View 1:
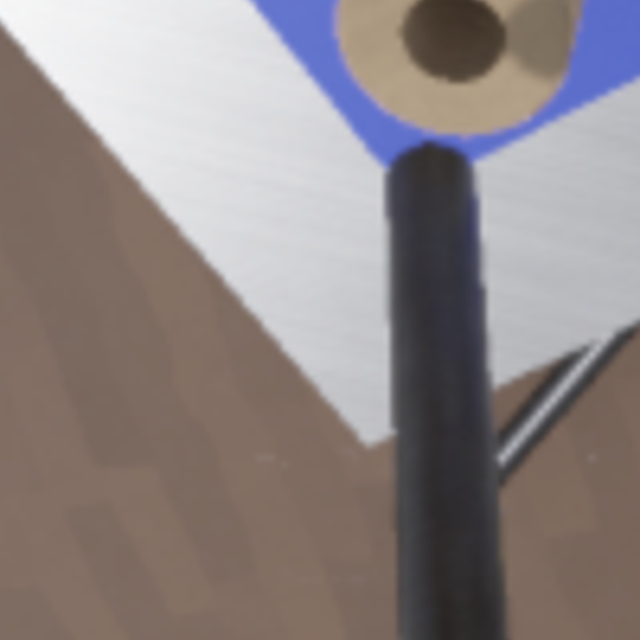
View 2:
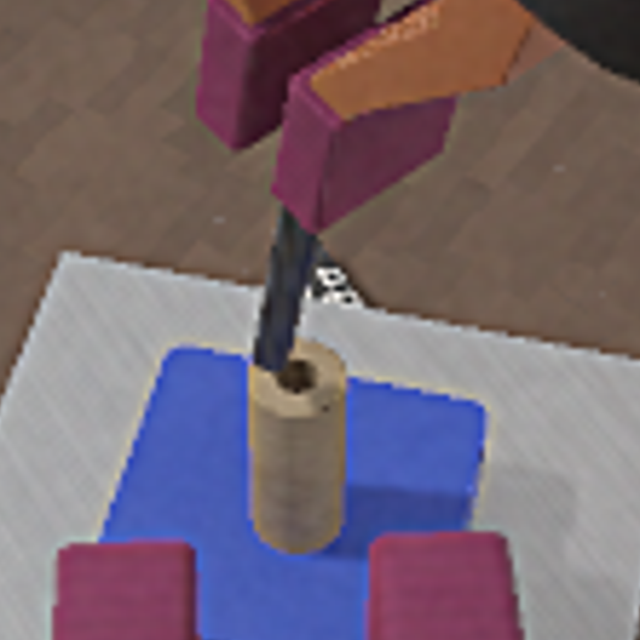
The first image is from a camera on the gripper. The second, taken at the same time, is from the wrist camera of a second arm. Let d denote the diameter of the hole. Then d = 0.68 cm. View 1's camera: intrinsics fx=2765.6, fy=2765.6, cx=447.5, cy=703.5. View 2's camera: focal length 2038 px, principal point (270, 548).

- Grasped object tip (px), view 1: (430, 181)
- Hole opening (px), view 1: (453, 36)
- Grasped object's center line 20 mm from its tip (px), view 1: (441, 382)
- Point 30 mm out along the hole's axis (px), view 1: (374, 323)
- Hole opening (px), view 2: (297, 375)
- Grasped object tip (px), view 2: (271, 355)
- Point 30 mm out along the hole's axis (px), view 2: (296, 245)
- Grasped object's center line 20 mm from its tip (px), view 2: (286, 283)
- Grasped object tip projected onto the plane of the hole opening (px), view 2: (272, 392)
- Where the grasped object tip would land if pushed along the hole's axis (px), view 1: (451, 102)
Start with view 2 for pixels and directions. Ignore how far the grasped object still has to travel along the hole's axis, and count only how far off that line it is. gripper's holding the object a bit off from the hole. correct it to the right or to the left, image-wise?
to the right
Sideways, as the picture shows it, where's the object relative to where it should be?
Too far left
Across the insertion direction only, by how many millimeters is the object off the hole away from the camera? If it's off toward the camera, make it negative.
-3.1 mm
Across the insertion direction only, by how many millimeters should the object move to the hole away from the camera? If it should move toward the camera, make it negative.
+3.1 mm
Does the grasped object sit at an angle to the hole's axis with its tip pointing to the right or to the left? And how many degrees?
Left, 7 degrees
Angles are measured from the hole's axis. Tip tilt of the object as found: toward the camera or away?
As found, the tip is tilted 8° away from the camera.
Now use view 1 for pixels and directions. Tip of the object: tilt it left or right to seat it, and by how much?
Right by 10°
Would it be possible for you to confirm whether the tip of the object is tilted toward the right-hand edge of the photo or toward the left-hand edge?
It is tilted toward the left-hand edge.
